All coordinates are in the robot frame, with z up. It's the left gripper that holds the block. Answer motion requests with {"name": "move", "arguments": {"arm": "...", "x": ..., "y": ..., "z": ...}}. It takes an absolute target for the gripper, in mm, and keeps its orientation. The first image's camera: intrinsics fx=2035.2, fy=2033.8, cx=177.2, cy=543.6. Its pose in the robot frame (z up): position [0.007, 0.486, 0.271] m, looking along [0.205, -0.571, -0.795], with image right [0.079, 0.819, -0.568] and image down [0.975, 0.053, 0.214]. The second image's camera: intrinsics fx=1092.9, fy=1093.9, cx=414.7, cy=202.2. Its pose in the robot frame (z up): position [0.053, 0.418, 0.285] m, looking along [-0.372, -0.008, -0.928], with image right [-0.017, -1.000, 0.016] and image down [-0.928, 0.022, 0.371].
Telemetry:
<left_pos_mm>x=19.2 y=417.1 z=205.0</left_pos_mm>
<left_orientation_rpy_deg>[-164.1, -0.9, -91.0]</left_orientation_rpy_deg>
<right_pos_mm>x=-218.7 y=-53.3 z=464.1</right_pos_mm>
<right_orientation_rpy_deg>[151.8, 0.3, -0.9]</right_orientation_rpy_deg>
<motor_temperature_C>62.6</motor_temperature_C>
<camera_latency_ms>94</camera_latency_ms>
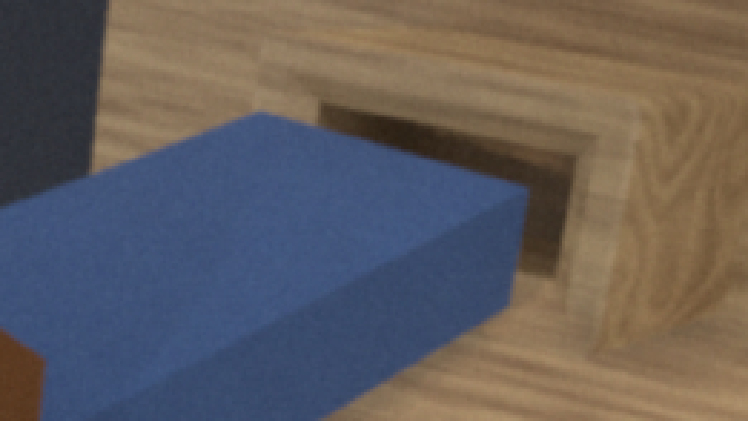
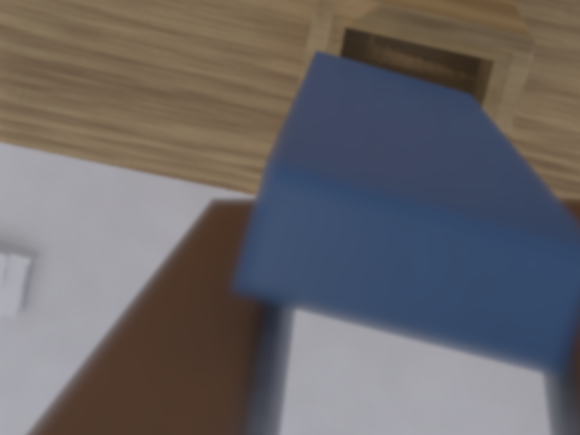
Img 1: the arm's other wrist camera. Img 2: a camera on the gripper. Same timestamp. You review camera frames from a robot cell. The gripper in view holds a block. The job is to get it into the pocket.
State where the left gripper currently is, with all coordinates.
x=19.2 y=417.1 z=205.0
